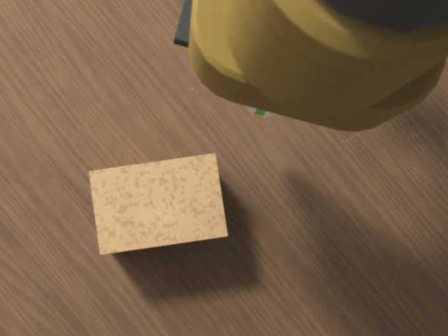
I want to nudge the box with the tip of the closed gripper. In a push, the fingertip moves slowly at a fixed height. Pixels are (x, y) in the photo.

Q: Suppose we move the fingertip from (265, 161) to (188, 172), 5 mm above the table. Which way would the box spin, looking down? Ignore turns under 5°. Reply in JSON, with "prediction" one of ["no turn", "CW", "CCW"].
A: {"prediction": "CCW"}
